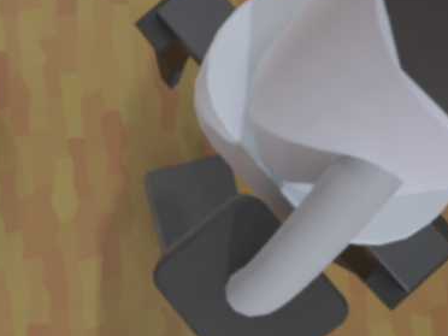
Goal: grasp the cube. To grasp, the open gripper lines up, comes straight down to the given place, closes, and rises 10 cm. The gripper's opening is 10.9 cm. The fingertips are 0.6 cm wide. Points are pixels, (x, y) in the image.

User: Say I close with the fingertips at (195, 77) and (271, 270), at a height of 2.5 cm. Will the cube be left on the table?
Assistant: Yes
